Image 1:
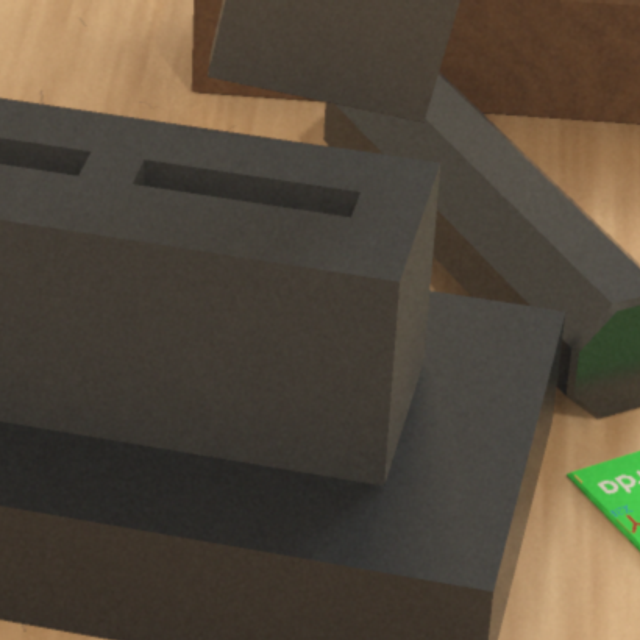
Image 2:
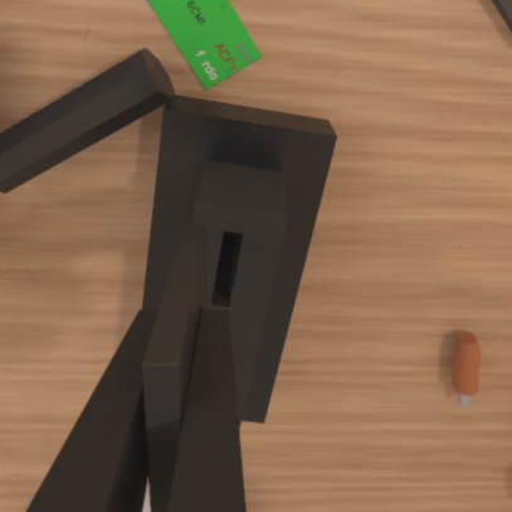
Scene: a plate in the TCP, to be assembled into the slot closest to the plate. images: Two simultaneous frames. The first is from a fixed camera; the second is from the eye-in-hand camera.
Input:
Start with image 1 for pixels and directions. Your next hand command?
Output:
Tilt the plate's tail end 10 degrees to the left, pivoting on its tip. Roll it 10 degrees clockwise, as seen from its tail end. Move the plate 0.0075 m to the left and 0.0070 m nearer to the camera. Then push it straight in.
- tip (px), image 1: (316, 88)
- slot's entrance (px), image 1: (246, 188)
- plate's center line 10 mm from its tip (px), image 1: (336, 14)
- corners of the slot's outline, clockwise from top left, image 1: (144, 159), (360, 192), (351, 217), (132, 184)
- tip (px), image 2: (196, 269)
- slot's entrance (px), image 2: (226, 270)
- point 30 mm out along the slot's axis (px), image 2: (220, 354)
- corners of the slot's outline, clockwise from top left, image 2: (223, 231), (243, 233), (229, 307), (210, 304)
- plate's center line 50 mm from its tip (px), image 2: (168, 422)
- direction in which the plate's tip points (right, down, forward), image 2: [-0.04, -0.18, 0.98]
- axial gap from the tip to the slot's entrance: 0.0094 m
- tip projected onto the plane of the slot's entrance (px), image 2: (200, 248)
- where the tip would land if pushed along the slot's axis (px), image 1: (312, 158)
